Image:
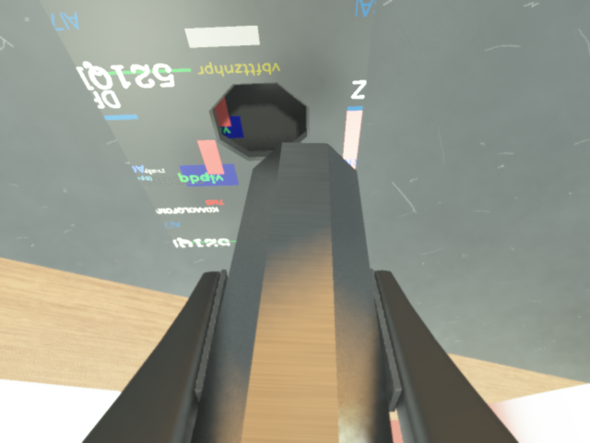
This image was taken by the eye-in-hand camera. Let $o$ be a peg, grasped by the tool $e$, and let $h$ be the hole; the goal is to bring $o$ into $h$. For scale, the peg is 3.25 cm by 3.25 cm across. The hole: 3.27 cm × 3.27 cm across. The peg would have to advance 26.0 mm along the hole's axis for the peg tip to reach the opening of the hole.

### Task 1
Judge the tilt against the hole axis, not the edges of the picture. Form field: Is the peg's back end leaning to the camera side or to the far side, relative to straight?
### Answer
The back end leans 12° to the camera side.

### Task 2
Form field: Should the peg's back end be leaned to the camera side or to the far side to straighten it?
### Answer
The back end should be leaned 12° to the far side.

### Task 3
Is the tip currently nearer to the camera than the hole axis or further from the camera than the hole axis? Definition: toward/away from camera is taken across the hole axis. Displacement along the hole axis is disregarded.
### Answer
further

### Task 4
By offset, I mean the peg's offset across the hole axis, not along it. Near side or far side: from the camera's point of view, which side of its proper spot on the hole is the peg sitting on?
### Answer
Far side

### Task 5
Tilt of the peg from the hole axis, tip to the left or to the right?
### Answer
right

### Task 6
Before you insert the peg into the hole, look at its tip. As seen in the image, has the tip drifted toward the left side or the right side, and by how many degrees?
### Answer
The right side, 3 degrees

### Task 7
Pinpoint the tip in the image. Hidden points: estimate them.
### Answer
x=304, y=185

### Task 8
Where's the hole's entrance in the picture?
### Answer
x=261, y=125

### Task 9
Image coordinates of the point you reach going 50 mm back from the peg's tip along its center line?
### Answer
x=298, y=317

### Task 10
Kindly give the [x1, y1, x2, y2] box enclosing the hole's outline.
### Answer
[213, 85, 306, 158]

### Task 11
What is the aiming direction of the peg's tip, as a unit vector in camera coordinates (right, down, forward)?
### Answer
[0.05, -0.67, 0.74]

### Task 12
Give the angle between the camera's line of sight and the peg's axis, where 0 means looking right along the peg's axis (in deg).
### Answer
37°

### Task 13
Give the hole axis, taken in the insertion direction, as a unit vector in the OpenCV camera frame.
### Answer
[0.00, -0.81, 0.59]

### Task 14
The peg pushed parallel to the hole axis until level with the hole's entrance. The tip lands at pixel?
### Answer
x=303, y=131

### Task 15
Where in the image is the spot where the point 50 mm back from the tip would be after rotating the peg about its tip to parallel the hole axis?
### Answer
x=308, y=338
